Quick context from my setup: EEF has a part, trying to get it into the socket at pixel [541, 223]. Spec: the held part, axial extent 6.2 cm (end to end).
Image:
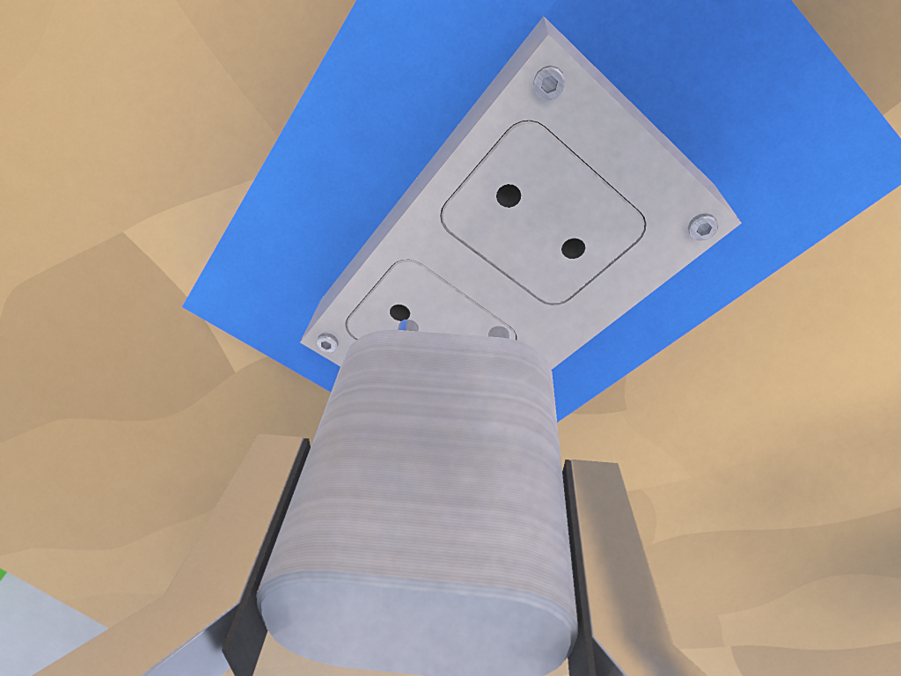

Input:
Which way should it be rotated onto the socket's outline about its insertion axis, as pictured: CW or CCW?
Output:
CW
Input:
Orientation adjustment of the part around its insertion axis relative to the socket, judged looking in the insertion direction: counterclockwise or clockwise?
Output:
clockwise
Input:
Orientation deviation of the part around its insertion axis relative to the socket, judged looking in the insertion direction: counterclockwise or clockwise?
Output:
counterclockwise
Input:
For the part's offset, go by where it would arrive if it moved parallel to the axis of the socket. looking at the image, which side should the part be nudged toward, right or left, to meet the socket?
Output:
right
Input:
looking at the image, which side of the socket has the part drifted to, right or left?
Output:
left
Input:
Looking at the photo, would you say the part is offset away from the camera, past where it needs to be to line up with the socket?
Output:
Yes
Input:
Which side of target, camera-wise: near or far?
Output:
Far.
